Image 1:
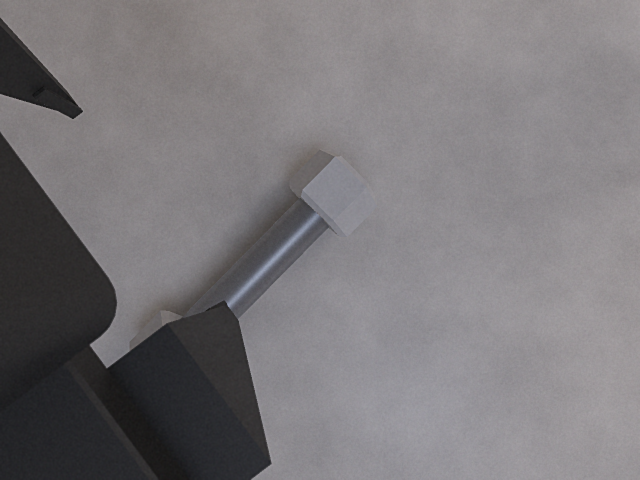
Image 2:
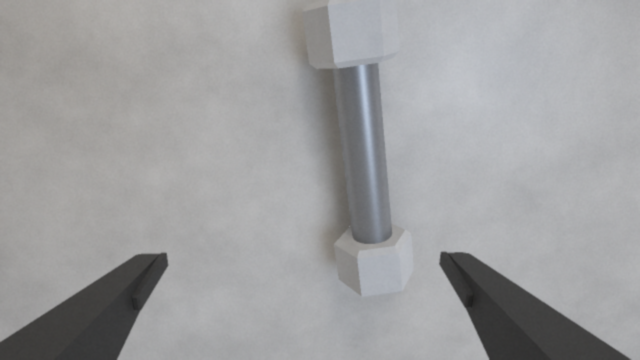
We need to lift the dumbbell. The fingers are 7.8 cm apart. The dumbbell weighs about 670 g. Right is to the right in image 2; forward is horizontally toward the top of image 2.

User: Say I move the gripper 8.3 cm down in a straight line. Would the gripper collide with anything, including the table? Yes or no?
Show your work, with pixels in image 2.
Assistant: Path of the gripper's tip: (305, 258) to (305, 170)
Height above the table: 13.7 cm to 5.4 cm
Nothing is in the way.
Answer: No
